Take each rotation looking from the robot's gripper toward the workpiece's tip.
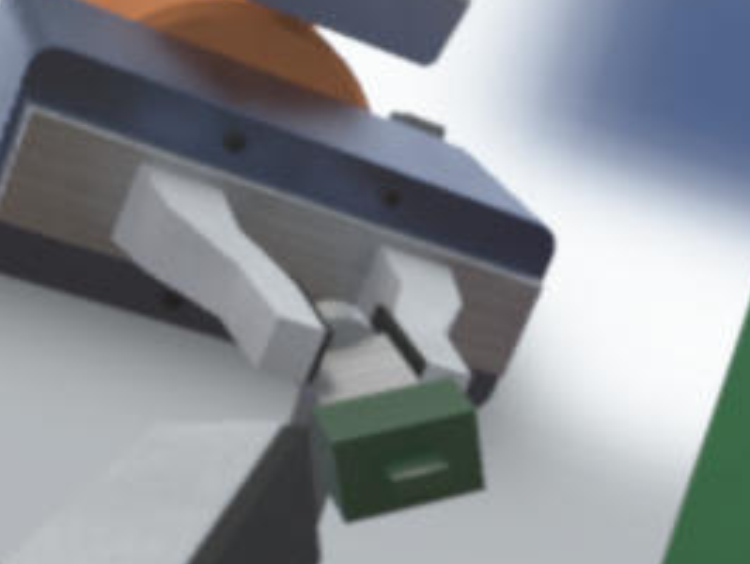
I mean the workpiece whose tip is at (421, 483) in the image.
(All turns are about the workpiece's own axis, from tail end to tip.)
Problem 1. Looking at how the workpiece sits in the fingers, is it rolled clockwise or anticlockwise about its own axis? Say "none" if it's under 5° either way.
Clockwise
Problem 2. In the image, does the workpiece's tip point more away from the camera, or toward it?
Toward
